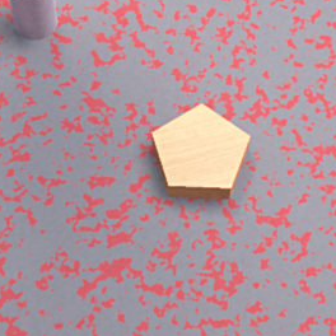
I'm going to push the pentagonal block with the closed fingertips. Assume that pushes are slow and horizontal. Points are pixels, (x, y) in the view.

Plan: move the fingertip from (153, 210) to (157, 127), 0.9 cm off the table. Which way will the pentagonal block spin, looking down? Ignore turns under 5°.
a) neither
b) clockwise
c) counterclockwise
b
